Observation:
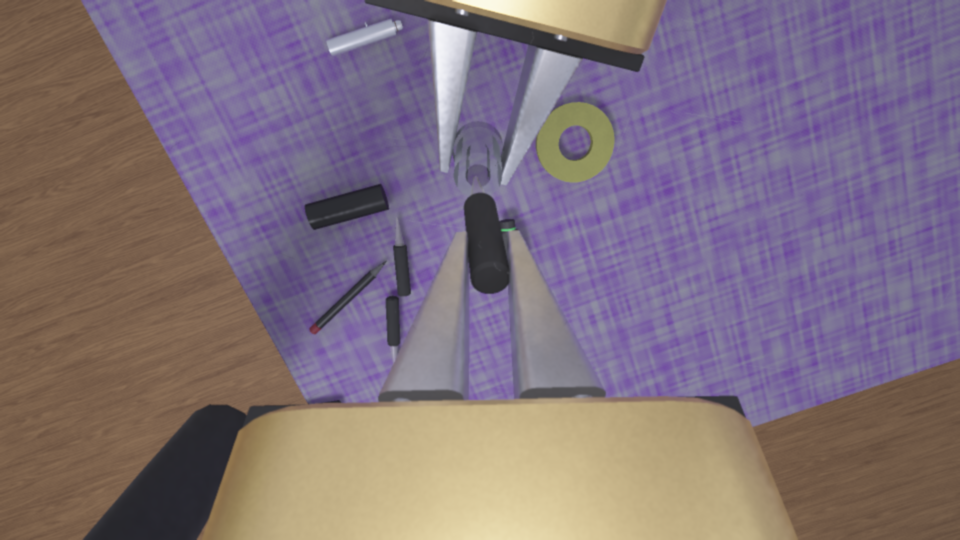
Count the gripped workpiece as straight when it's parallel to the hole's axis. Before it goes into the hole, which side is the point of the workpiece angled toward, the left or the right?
It's angled toward the left.

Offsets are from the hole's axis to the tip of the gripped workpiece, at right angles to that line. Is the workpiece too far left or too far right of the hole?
left

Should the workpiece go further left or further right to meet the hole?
right
